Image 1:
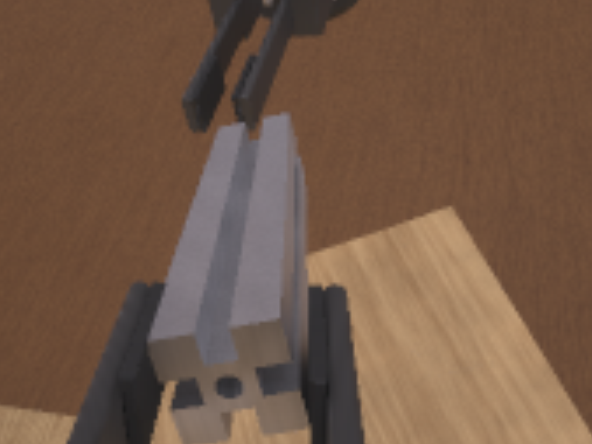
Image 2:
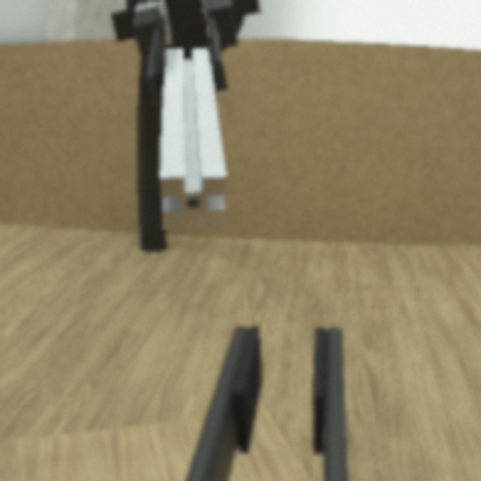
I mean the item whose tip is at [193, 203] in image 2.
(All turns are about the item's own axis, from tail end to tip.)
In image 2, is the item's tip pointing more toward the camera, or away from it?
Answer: toward

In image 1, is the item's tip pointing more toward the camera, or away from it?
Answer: away

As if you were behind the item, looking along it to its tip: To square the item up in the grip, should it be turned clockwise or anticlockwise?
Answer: clockwise
